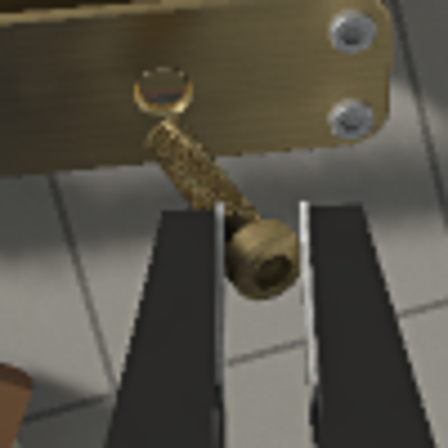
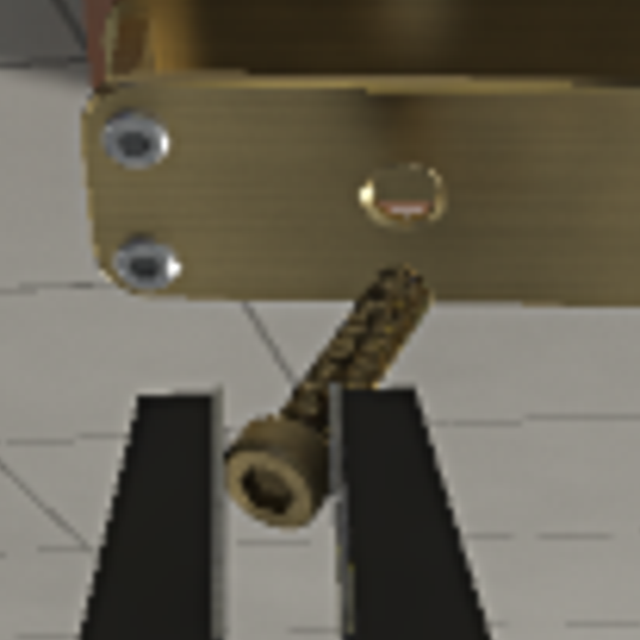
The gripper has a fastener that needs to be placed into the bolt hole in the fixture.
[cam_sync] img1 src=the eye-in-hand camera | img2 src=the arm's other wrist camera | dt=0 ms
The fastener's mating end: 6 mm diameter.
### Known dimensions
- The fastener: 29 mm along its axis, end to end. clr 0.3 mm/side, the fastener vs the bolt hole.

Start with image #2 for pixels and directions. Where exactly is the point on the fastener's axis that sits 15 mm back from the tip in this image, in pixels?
(336, 388)
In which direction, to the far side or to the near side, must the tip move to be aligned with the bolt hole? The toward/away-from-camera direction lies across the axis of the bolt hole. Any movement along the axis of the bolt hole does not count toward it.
near side
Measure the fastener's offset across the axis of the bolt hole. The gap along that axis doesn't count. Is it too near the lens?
No
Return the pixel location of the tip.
(403, 291)
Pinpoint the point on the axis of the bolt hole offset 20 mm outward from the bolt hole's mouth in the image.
(398, 327)
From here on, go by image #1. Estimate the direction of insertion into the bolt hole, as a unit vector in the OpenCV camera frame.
[-0.13, -0.64, 0.76]
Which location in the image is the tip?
(166, 137)
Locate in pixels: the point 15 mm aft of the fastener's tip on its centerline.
(218, 203)
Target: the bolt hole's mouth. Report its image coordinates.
(163, 91)
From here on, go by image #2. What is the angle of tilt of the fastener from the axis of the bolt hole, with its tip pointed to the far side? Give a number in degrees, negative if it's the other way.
-0.7
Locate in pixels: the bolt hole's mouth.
(404, 196)
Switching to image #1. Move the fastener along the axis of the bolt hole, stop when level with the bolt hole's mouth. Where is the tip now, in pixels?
(160, 81)
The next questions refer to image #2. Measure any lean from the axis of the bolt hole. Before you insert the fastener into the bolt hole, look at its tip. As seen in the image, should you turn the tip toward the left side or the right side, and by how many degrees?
The left side, 21.2 degrees
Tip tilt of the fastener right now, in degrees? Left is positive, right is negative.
-21.2°
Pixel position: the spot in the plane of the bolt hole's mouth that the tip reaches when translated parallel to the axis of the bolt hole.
(406, 212)
